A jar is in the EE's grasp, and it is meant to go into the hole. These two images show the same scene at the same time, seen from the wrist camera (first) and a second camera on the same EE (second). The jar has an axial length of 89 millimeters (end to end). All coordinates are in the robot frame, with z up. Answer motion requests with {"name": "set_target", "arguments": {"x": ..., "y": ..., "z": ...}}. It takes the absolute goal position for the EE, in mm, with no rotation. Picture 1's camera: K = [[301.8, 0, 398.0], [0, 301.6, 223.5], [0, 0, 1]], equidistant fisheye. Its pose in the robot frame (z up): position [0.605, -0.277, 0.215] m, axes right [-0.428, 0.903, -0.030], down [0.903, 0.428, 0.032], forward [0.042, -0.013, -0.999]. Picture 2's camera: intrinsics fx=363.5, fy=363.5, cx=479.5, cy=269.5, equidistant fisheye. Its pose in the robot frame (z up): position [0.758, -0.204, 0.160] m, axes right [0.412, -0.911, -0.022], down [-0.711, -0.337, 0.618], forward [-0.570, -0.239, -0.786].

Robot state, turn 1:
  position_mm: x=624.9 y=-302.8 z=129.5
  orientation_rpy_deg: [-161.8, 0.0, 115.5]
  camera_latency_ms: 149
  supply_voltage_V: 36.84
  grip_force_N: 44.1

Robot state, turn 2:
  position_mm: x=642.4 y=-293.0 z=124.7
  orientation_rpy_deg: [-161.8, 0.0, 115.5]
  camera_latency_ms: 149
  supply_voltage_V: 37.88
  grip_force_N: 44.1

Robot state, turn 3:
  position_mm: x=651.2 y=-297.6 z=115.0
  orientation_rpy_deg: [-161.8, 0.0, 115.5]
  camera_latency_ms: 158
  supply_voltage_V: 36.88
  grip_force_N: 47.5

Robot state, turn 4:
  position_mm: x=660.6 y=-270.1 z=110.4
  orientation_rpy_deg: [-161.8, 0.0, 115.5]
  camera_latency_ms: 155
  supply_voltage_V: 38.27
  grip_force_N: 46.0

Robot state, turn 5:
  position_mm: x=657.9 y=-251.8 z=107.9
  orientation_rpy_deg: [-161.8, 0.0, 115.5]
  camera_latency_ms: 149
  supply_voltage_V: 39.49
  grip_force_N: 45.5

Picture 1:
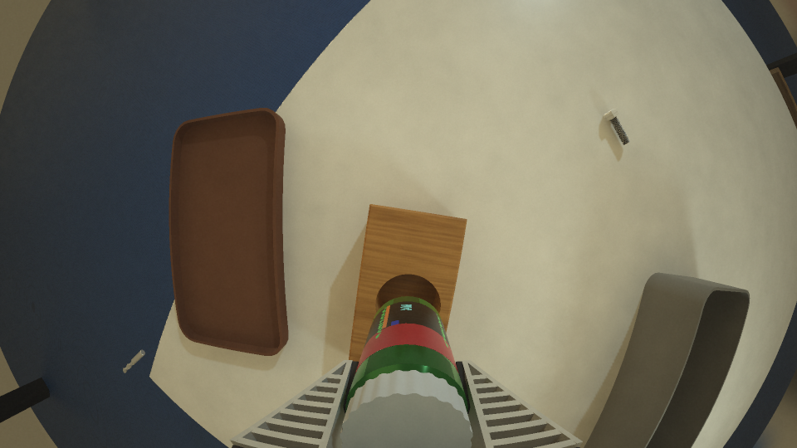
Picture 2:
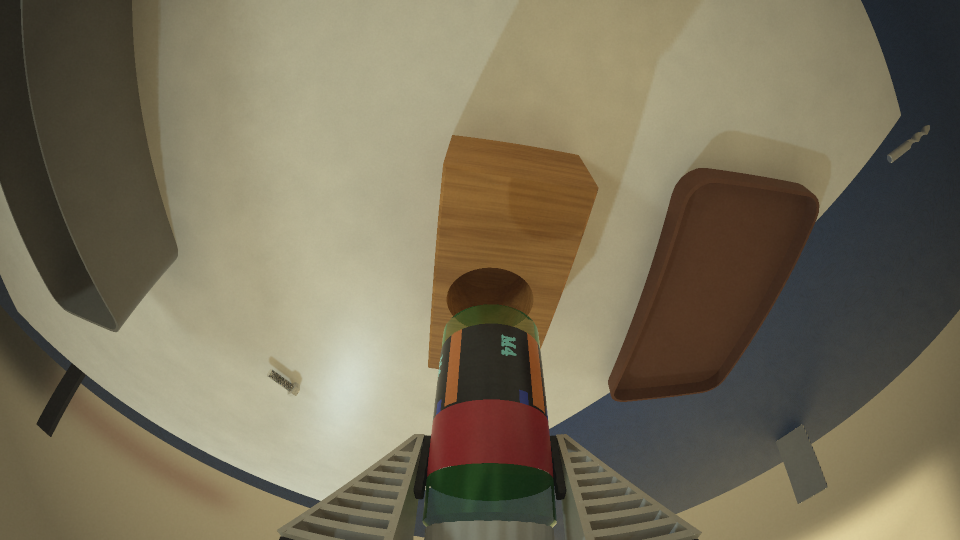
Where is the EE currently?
x=657.9 y=-251.8 z=107.9
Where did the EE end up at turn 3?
x=651.2 y=-297.6 z=115.0
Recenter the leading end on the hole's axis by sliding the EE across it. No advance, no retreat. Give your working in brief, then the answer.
Now at x=657.9 y=-251.8 z=107.9
Move by x=-4.9 y=-1.9 z=0.0
x: 657.9 - 4.9 = 653.0
y: -251.8 - 1.9 = -253.7
z: 107.9 + 0.0 = 107.9
So: {"name": "set_target", "arguments": {"x": 653.0, "y": -253.7, "z": 107.9}}
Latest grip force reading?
45.5 N
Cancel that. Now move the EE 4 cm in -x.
{"name": "set_target", "arguments": {"x": 617.9, "y": -251.8, "z": 107.9}}
